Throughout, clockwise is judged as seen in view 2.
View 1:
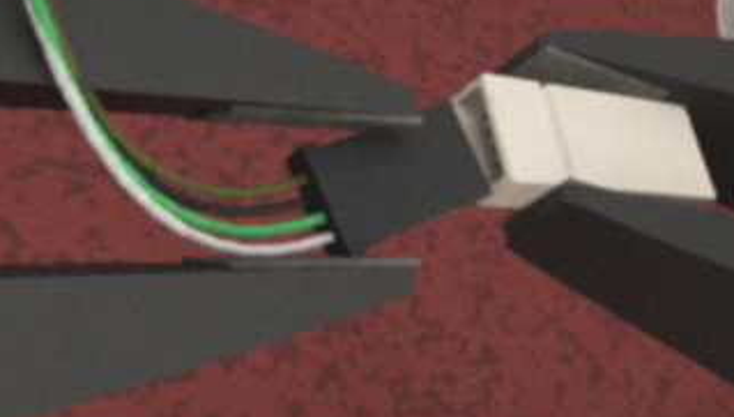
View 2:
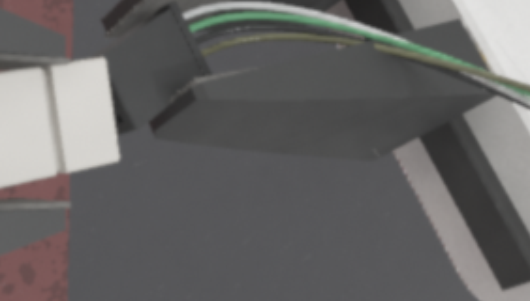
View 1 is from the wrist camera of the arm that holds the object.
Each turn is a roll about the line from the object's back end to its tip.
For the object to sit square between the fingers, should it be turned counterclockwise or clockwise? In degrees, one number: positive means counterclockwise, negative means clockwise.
16.2
